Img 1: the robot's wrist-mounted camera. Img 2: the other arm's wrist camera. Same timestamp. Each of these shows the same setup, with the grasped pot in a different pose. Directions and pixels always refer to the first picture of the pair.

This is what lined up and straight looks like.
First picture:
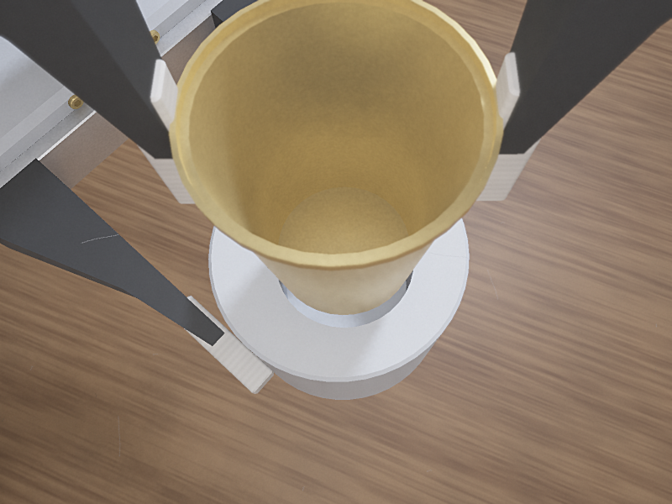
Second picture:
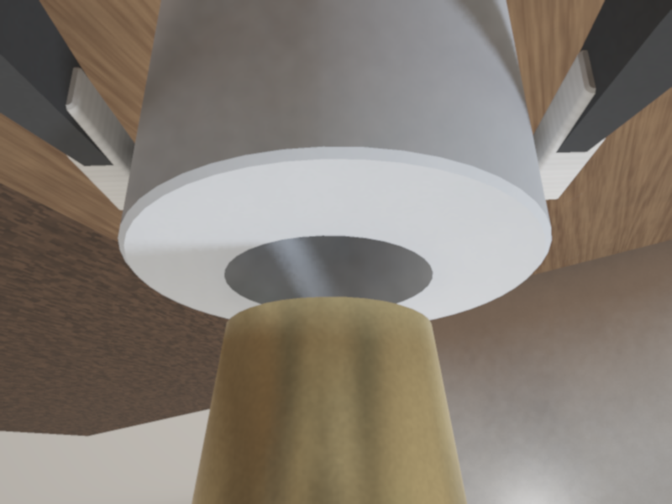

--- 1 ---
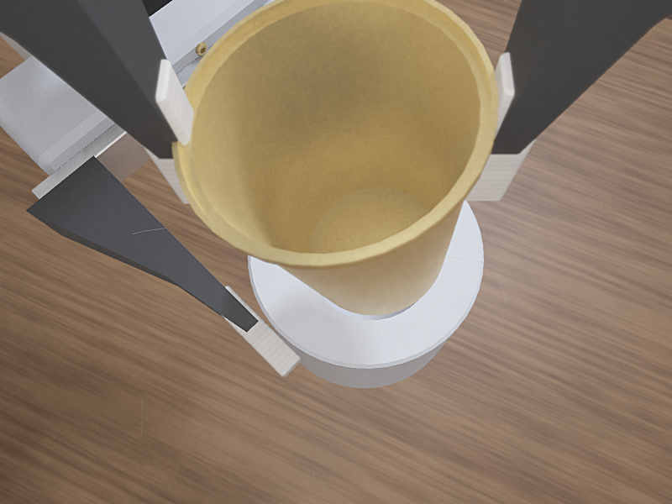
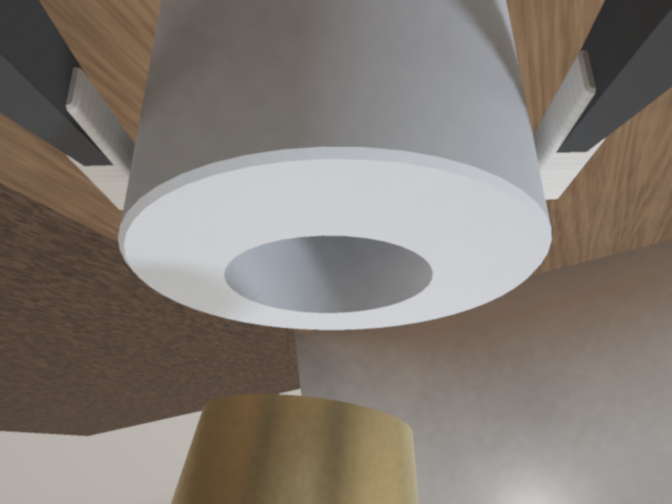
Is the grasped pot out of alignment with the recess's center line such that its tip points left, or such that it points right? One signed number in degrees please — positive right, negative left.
8.8
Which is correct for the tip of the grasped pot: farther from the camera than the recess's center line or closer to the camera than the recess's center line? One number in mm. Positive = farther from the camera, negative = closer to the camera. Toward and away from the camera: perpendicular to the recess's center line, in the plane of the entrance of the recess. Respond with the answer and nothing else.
-6
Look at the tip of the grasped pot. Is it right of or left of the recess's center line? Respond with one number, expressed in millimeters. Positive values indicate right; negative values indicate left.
1
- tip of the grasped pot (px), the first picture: [374, 247]
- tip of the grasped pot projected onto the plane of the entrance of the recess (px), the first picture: [371, 276]
